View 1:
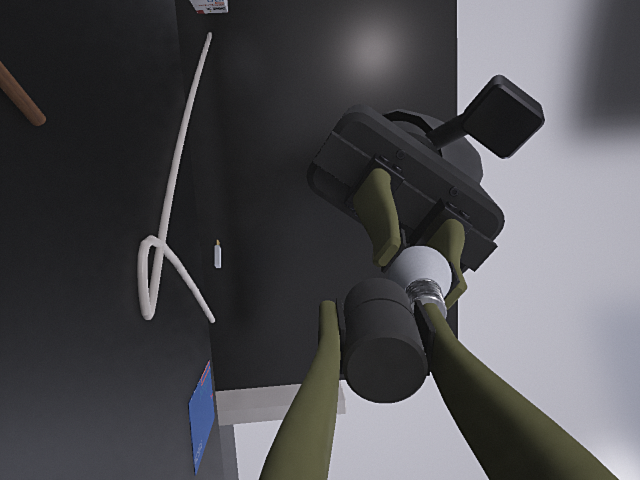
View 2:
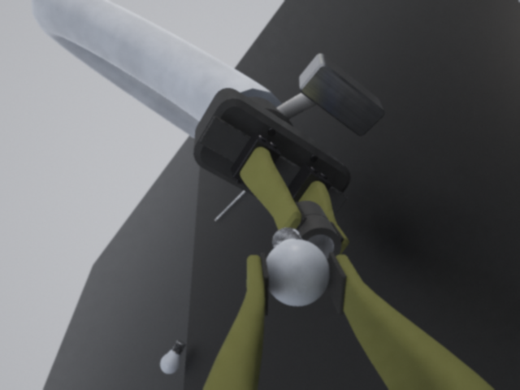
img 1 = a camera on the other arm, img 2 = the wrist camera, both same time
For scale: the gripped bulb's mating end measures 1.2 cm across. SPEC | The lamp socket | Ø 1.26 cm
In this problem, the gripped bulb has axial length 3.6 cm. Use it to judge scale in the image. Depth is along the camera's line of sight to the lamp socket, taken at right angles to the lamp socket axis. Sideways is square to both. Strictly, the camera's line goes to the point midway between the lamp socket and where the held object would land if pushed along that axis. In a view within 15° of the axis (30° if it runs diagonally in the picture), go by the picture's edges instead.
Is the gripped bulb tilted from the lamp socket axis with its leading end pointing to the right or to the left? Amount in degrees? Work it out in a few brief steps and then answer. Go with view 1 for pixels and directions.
Leading end at (426, 314)
30 mm back along its center line: (418, 271)
If it were straight, that would be at (412, 274)
The difference has a component of 6.2 px to the right
At about 2.87 px/mm, that's 6.2 / 2.87 = 2.2 mm
Its tail end leans asin(2.2 / 30) = 4° that way, so its leading end points to the left
Final answer: 4° left

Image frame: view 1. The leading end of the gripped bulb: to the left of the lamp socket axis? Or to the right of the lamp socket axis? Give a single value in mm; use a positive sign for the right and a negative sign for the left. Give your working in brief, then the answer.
Leading end at (426, 314), lamp socket at (376, 308)
Gap along the axis ≈ 3.4 mm
Pushed straight in, it lands at (428, 319)
Its miss has a component of 47.5 px to the right
Scale that way ≈ 3.55 px/mm
Offset = 47.5 / 3.55 = 13.4 mm
Final answer: +13.4

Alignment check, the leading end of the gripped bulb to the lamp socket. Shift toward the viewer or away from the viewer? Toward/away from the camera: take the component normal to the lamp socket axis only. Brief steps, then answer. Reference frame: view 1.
View 1: leading end at (426, 314), lamp socket at (376, 308)
View 2: leading end at (286, 240), lamp socket at (318, 248)
Let g be the gap along the axis, d the offset away from view 1's camera, and s the offset to the right in view 1
s ≈ 13.4 mm
In view 1 it looks -3.4 mm out along the axis: 0.45 g - 0.89 d + 0.1 s = -3.4
In view 2 it looks -7.7 mm out along the axis: 0.53 g + 0.21 d - 0.82 s = -7.7
Solving: g = 3.4 mm, d = 7.1 mm
Final answer: Toward

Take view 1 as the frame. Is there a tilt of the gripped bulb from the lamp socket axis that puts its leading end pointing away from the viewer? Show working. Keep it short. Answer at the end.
Leading end at (426, 314)
30 mm back along its center line: (418, 271)
If it were straight, that would be at (412, 274)
The difference has a component of 2.1 px toward the viewer
At about 2.61 px/mm, that's 2.1 / 2.61 = 0.8 mm
Its tail end leans asin(0.8 / 30) = 2° that way, so its leading end points away from the viewer
Final answer: Yes
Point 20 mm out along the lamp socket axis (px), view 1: (373, 280)
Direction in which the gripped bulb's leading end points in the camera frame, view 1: [-0.12, 0.35, -0.93]
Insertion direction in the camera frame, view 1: [-0.06, 0.31, -0.95]
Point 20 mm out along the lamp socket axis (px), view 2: (331, 275)
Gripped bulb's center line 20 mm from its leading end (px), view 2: (294, 264)
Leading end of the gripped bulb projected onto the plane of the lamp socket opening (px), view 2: (285, 236)
